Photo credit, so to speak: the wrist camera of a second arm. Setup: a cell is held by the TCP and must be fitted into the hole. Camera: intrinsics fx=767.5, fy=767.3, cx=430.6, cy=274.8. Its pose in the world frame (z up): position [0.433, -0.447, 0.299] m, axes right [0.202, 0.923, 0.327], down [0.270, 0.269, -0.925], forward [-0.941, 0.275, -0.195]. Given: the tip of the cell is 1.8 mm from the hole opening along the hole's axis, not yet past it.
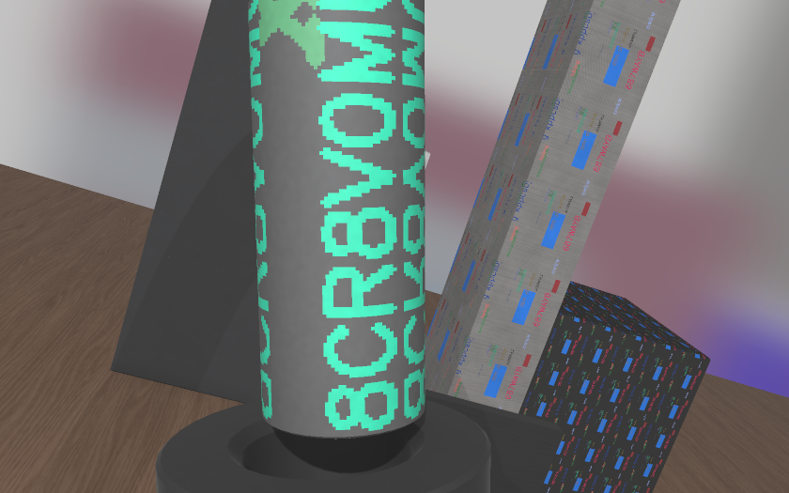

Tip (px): [344, 412]
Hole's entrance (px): [327, 439]
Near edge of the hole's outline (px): [327, 473]
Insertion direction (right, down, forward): [0.00, 0.99, 0.15]
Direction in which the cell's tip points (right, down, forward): [0.00, 0.99, 0.15]
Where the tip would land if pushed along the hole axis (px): [345, 431]
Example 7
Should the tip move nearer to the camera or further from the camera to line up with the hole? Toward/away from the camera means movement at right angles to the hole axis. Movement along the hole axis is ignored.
Nearer
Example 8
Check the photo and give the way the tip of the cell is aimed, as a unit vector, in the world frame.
[0.12, 0.31, -0.94]
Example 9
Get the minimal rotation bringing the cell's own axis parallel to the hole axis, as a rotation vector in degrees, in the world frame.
[0, 0, 0]
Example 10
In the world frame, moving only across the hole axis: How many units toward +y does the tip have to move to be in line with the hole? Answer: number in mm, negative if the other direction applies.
-1.6
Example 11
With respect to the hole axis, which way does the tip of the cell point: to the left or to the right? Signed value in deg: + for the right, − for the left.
0
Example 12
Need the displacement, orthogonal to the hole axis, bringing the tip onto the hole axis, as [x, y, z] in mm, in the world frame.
[1.5, -1.6, -0.3]
